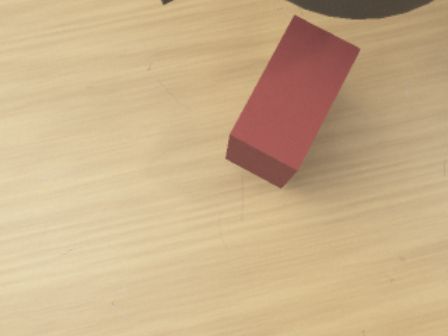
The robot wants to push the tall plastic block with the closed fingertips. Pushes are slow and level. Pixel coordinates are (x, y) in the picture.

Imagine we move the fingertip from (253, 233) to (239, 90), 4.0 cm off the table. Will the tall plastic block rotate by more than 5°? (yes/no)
yes
